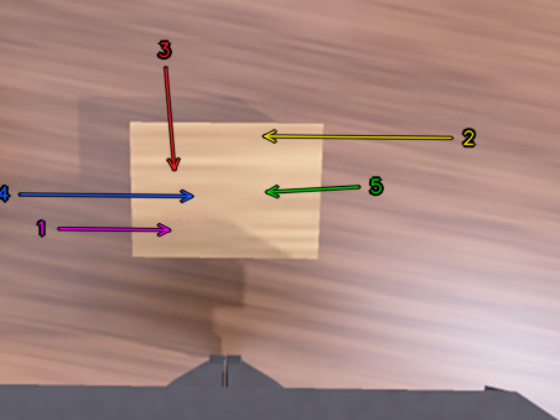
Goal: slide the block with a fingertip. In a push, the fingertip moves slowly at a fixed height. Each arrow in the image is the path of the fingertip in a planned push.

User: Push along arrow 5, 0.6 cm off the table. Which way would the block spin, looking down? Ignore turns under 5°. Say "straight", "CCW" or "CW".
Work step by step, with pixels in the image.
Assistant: The push goes from [358, 187] to [267, 192].
In the image, it goes mostly left.
The center of mass is at [225, 192].
The push's line passes through the center of mass.
Pushing left, through the center of mass, slides it with almost no turn.
Answer: straight
